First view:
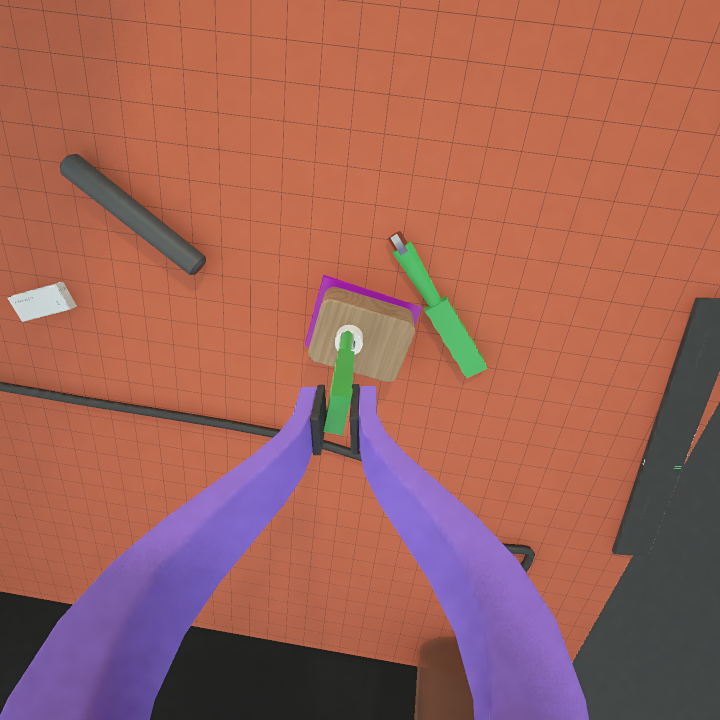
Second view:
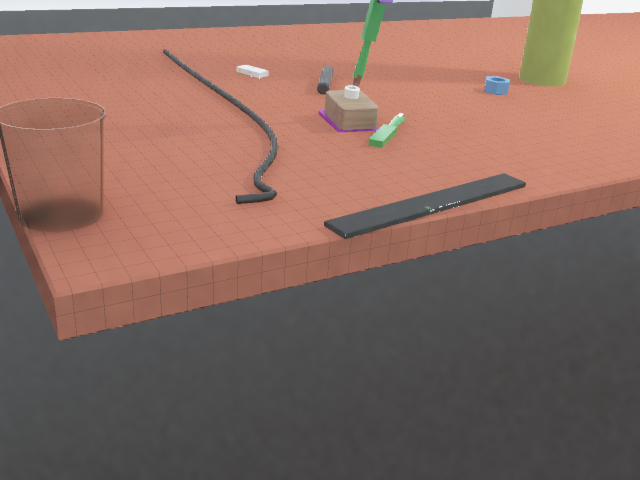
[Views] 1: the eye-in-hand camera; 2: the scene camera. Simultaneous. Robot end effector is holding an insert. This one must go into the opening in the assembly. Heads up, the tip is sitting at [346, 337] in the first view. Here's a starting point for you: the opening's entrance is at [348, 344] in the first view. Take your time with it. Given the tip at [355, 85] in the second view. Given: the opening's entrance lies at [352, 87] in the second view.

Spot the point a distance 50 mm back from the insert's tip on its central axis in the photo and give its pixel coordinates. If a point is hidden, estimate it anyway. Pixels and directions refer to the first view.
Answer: [342, 372]

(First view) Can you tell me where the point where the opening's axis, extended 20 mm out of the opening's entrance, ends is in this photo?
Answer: [345, 363]

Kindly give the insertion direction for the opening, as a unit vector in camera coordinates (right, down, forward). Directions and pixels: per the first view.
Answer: [0.04, -0.47, 0.88]

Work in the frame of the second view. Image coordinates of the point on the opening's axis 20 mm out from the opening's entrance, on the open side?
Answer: [354, 66]

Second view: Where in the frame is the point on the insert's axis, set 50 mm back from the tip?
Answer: [370, 30]

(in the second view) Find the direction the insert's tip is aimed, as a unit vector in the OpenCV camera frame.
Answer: [-0.24, 0.87, 0.43]

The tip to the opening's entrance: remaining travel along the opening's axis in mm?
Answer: 1.9 mm

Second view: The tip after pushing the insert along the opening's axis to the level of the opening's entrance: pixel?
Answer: [355, 87]

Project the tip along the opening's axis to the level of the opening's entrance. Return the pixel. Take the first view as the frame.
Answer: [347, 336]

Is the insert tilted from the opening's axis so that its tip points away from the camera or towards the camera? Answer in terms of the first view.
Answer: Away

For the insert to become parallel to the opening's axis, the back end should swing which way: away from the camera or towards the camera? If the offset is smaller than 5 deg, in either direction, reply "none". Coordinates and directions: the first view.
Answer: Away

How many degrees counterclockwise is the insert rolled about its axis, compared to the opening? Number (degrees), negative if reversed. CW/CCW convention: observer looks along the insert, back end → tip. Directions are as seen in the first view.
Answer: 5

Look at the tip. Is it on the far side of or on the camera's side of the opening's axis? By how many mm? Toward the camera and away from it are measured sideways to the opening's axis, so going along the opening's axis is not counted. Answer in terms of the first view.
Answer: Camera's side, 4.2 mm

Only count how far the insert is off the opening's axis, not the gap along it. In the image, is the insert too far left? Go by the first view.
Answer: Yes

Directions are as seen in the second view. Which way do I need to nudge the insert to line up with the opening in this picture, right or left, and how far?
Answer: Left, 2.9 mm

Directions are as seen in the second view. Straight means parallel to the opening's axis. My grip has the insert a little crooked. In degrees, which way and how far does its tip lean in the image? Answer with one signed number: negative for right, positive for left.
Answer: 9°

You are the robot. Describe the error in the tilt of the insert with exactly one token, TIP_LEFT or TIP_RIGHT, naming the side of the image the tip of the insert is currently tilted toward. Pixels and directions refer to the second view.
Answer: TIP_LEFT
